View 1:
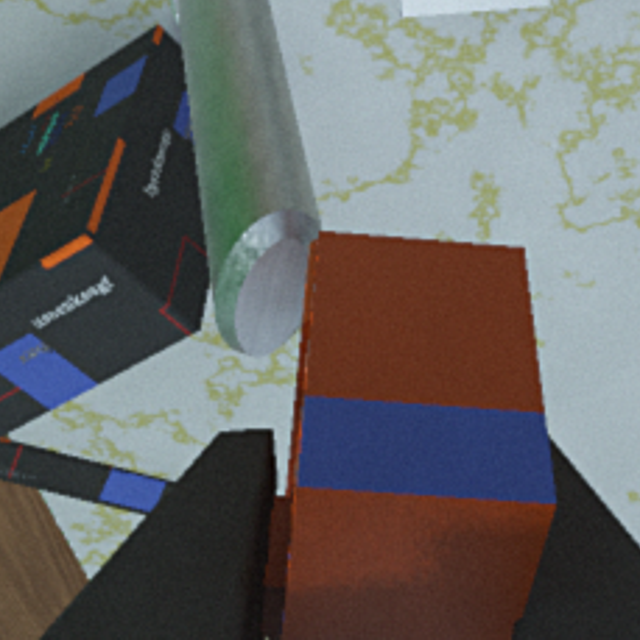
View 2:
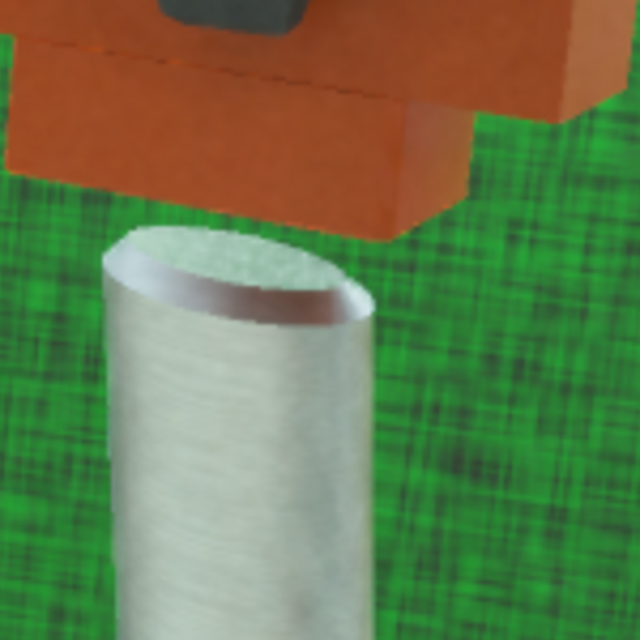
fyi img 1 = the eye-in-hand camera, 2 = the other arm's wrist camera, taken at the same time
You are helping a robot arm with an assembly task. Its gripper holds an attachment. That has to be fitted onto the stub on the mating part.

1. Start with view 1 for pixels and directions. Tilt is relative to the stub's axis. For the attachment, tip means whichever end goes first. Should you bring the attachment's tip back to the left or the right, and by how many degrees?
The left, 13°

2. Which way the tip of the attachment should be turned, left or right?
It should be turned to the left.

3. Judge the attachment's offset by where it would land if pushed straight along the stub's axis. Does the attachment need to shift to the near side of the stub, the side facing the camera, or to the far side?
far

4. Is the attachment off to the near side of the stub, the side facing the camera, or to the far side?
near

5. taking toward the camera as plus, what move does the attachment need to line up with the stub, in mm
-2.1 mm

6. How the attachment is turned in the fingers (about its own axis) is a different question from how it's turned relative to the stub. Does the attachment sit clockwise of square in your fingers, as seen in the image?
Yes

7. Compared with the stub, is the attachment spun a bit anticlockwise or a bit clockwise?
anticlockwise

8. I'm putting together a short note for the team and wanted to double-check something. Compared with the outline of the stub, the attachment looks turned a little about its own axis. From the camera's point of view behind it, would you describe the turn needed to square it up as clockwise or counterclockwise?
Clockwise

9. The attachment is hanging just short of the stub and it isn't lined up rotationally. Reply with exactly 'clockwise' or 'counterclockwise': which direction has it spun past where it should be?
counterclockwise

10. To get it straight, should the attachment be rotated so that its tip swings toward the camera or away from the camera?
Toward the camera

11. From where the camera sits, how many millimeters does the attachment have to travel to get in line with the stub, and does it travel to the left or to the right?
10.6 mm, to the left

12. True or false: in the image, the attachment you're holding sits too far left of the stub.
False
